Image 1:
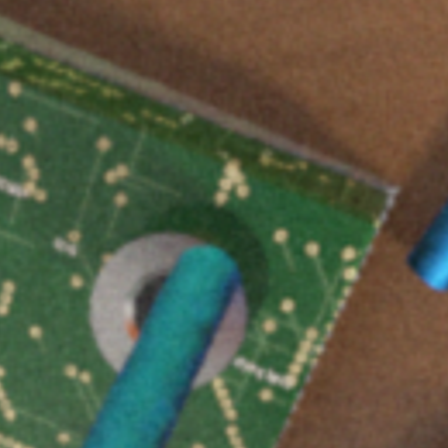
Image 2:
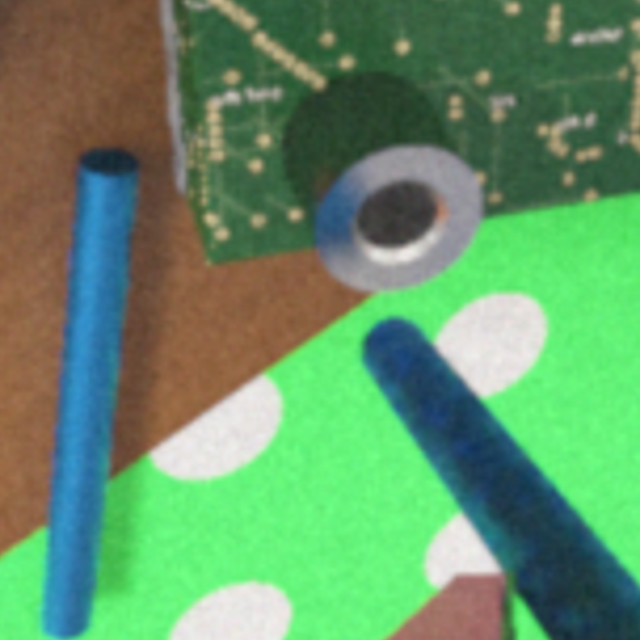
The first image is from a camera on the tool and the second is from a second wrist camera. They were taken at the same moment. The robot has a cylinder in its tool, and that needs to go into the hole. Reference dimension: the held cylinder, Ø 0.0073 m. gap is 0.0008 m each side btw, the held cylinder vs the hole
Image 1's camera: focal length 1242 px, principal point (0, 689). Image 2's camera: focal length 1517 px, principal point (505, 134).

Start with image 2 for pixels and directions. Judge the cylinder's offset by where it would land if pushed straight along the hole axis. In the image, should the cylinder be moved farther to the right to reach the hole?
Yes
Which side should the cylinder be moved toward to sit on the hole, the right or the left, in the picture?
right
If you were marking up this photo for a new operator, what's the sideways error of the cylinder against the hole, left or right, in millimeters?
Left, 6.4 mm
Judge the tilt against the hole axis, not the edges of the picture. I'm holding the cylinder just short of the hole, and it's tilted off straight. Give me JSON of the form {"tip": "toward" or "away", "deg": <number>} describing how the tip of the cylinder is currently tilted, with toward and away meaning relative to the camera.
{"tip": "away", "deg": 21}
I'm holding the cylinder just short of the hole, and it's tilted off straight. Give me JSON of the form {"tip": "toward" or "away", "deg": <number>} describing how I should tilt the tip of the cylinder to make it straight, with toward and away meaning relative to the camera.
{"tip": "toward", "deg": 21}
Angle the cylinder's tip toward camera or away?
toward
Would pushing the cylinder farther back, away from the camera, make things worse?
Yes
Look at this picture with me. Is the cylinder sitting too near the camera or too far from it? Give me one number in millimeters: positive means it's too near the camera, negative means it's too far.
-7.2 mm
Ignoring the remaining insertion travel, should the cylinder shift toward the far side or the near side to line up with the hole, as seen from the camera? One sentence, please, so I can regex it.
It should shift toward the near side.
